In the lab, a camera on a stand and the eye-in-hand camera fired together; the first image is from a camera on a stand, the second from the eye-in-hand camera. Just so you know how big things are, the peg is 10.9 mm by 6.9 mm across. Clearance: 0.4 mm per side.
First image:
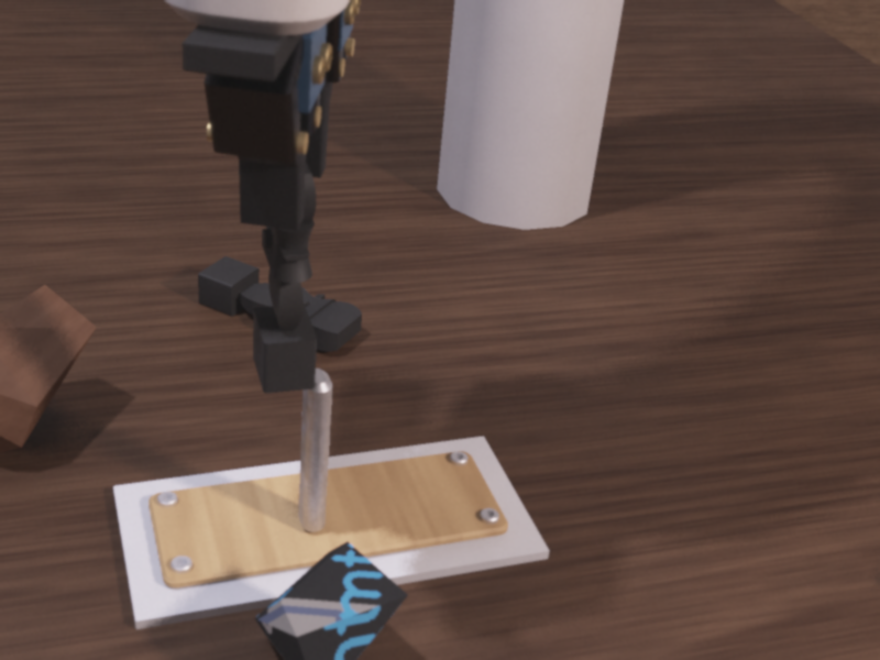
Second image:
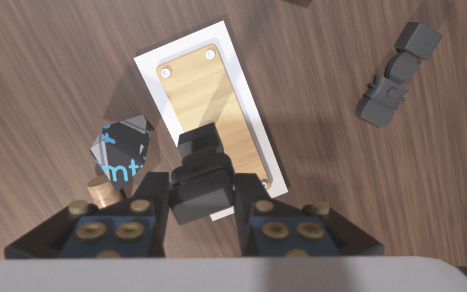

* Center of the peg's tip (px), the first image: (318, 375)
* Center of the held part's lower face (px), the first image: (283, 372)
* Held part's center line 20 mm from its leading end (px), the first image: (285, 310)
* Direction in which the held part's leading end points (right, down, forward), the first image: [-0.09, 0.84, 0.54]
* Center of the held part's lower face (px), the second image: (201, 141)
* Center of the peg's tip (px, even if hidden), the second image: (208, 157)
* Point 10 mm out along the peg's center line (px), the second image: (208, 164)
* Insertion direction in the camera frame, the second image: [-0.08, -0.35, 0.93]
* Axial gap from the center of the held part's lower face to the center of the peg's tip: 1.9 mm
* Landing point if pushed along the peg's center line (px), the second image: (201, 139)
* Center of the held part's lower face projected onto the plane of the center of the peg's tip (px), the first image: (283, 378)

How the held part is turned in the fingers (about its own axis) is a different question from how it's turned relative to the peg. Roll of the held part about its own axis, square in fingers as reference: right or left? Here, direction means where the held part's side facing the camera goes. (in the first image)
Right

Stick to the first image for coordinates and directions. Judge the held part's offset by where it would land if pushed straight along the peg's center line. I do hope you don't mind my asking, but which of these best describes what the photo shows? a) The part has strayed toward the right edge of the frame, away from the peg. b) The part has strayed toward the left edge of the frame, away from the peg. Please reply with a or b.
b

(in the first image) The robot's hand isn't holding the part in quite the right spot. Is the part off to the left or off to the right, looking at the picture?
It's off to the left.

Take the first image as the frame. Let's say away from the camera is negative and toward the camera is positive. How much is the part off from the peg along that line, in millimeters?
+1.9 mm

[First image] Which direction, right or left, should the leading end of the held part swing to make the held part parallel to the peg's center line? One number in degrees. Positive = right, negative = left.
0.0

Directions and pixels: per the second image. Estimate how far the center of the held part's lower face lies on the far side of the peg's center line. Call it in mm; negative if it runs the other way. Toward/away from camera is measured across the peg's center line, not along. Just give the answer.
-9.1

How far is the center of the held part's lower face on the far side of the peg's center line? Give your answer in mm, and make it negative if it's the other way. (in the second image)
-9.1
